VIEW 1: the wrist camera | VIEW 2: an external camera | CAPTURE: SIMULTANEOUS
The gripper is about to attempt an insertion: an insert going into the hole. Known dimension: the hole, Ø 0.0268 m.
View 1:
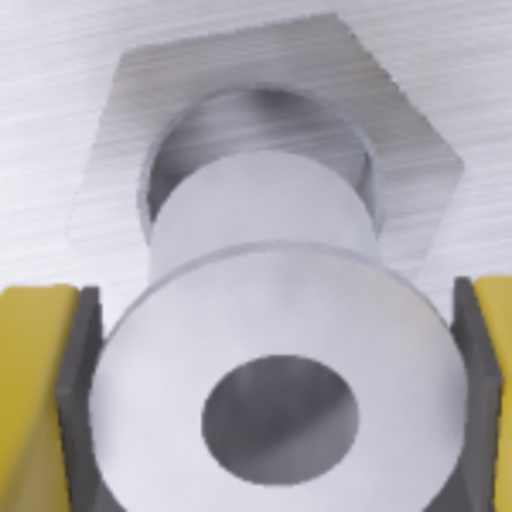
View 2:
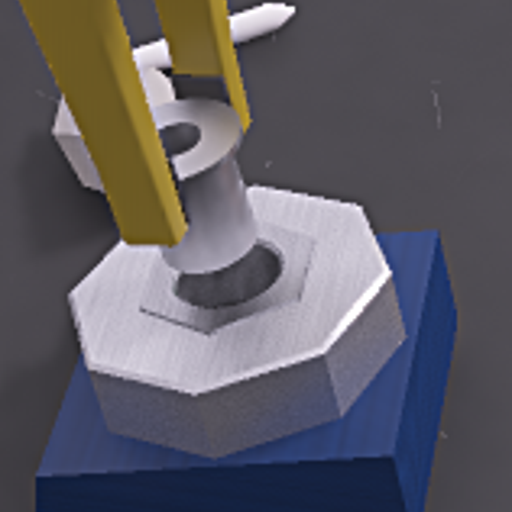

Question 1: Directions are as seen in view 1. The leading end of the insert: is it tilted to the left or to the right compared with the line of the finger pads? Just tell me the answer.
left
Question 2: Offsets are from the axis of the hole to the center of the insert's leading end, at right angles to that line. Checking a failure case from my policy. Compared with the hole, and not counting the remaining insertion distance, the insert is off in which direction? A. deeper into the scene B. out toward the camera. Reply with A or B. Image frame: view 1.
A
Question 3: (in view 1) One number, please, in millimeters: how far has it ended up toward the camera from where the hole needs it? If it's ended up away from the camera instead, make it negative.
-2.2 mm
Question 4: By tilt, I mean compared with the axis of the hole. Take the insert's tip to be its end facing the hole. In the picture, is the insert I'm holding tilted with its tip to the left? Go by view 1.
Yes
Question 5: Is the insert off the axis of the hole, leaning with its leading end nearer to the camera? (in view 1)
yes
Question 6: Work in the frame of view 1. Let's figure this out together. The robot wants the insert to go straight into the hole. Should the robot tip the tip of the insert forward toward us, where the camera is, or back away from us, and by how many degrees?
Back away from us, 2 degrees.
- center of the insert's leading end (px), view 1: (262,256)
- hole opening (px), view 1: (262,202)
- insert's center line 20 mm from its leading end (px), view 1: (272,350)
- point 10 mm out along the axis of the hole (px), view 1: (261,237)
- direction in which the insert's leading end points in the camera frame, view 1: [-0.11, -0.51, 0.86]
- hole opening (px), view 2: (227,272)
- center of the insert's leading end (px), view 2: (210,240)
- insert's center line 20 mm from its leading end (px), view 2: (188,179)
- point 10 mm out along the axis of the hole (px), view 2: (218,241)
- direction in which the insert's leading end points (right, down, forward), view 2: [0.18, 0.78, 0.60]
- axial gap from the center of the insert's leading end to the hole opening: 10.0 mm
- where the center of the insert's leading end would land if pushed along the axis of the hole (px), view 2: (219,271)
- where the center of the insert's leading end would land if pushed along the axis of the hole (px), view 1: (263,220)
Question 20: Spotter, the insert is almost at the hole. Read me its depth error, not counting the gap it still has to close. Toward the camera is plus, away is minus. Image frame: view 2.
-1.1 mm
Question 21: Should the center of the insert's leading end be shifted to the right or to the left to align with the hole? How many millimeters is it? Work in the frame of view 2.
2.0 mm right
